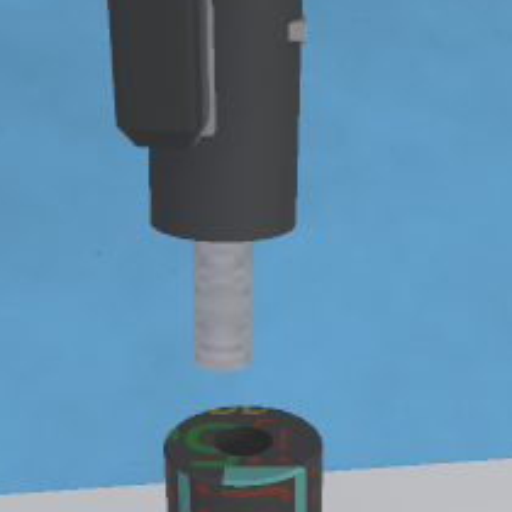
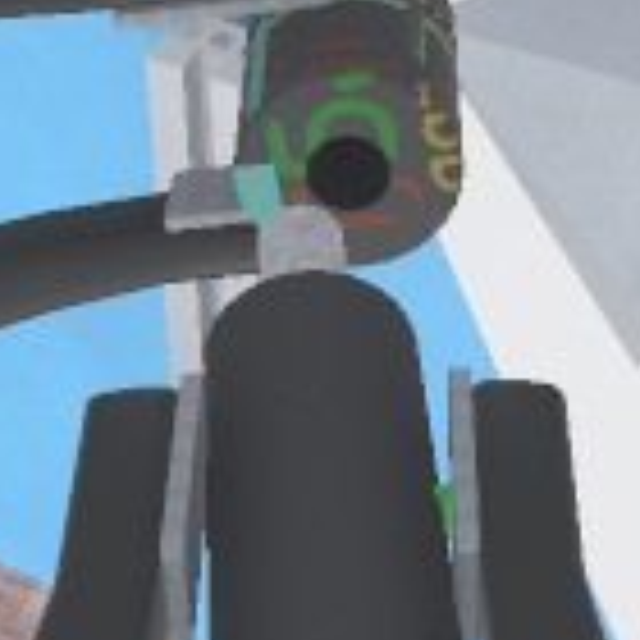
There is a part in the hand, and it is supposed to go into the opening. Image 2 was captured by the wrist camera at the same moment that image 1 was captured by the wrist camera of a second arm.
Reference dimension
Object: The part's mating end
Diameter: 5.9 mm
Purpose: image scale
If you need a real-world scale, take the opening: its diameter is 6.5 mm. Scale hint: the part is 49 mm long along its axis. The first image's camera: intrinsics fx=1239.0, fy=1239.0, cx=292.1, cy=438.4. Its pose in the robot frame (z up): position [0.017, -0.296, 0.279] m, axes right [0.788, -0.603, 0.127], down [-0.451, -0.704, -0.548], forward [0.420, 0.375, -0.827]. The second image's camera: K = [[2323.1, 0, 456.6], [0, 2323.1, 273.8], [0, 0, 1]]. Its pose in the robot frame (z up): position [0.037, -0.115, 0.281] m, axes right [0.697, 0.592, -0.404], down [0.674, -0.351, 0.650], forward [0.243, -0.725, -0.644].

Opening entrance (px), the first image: [243, 441]
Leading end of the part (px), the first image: [222, 361]
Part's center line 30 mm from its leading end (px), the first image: [223, 53]
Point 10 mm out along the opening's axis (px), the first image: [241, 357]
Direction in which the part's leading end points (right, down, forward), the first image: [-0.03, 0.90, 0.43]
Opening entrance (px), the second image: [348, 173]
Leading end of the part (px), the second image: [300, 238]
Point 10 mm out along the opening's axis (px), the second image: [347, 246]
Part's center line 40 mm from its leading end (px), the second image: [334, 630]
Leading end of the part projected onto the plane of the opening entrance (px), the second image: [304, 158]
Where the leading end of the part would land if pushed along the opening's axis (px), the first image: [225, 455]

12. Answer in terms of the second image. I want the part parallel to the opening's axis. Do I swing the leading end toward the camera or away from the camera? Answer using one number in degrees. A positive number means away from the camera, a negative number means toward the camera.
1

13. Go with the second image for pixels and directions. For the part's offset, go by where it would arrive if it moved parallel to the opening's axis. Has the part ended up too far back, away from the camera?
No

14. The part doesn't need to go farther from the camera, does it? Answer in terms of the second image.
Yes, it does.

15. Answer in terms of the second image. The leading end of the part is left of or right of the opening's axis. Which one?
Left

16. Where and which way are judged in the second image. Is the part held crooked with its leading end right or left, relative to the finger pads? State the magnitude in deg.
Left, 4°

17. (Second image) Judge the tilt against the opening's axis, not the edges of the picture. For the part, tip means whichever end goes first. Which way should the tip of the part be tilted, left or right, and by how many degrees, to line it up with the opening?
Right, 4 degrees

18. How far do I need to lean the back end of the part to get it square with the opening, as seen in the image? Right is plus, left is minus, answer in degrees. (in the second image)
-4°
